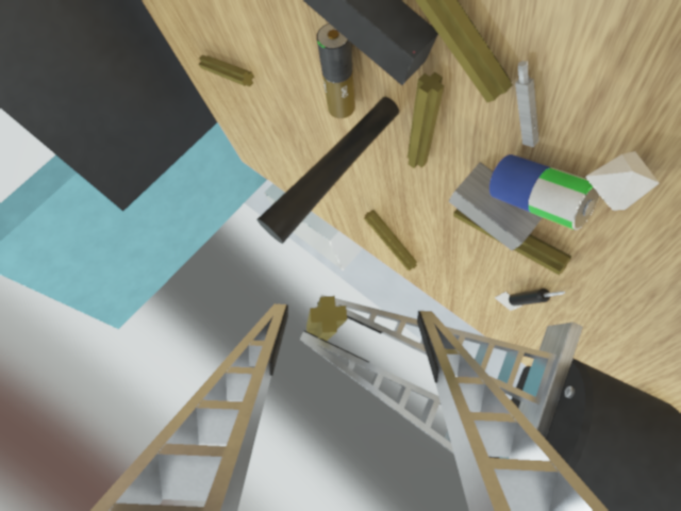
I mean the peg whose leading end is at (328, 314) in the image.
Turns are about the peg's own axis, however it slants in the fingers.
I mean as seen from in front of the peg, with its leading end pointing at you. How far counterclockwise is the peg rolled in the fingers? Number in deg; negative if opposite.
29
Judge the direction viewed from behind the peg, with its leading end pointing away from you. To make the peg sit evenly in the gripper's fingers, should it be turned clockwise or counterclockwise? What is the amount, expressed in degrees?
29° counterclockwise
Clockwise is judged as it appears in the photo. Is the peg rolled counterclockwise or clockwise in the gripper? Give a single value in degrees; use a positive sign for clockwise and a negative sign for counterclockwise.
-29
